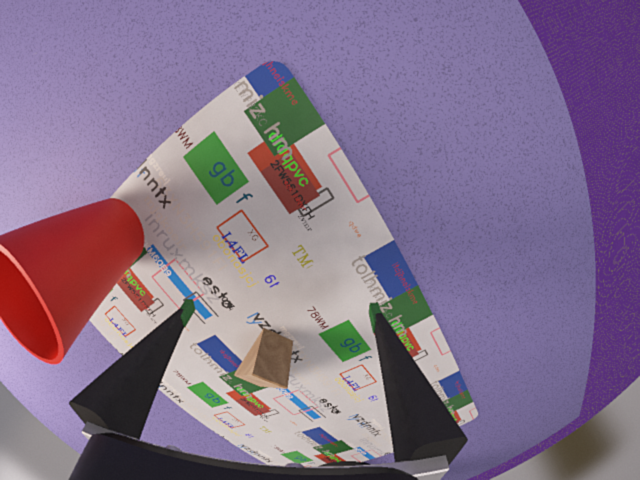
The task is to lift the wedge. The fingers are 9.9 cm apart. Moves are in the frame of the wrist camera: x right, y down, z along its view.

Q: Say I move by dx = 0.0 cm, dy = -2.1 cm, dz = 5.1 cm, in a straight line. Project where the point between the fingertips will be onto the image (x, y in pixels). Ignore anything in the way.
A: (288, 262)

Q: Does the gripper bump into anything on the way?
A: Yes

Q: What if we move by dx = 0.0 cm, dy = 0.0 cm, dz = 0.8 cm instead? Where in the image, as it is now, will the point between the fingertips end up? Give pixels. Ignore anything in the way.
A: (279, 304)

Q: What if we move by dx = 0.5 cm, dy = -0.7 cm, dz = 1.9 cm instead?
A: (289, 289)
